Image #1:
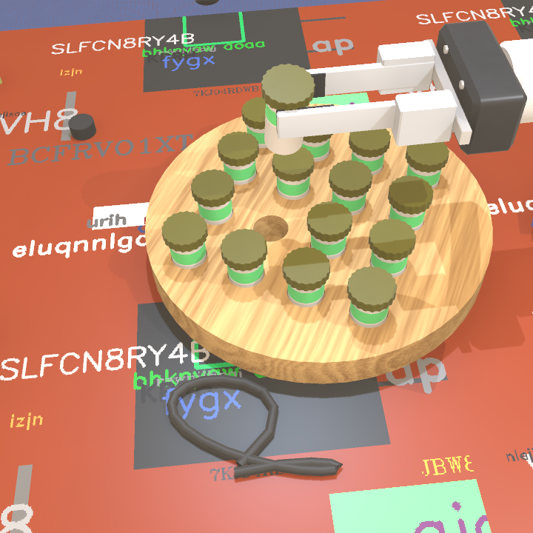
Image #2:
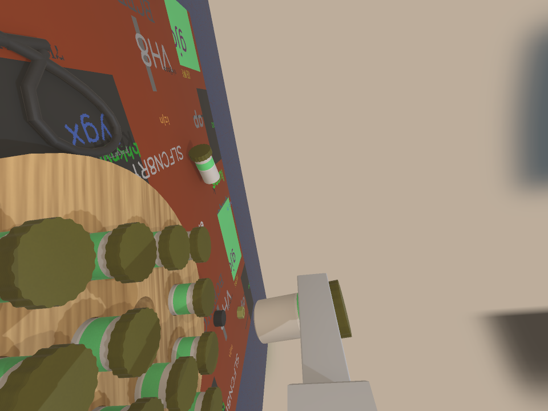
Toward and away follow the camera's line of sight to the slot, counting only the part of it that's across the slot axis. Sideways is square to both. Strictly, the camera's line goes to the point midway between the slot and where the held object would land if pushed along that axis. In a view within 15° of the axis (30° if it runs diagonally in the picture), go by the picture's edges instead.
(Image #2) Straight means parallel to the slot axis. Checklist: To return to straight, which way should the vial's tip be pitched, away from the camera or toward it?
The tip should be pitched 9° toward the camera.

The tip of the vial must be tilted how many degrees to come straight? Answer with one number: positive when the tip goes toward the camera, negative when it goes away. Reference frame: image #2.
+9°

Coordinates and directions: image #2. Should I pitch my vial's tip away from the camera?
No.

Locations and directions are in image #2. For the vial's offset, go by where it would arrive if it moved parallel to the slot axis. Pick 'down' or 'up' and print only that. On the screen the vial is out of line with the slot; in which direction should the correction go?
up

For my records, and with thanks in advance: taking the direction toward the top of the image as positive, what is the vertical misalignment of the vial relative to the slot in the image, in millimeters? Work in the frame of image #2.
-8.1 mm

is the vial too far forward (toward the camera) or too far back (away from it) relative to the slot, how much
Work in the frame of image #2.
too far forward, 6.6 mm

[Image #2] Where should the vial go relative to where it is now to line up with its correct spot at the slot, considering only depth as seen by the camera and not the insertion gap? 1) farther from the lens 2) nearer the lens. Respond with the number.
1

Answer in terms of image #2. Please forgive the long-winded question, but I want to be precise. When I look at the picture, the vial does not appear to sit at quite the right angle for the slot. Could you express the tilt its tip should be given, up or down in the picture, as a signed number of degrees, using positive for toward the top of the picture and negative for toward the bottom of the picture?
+5°
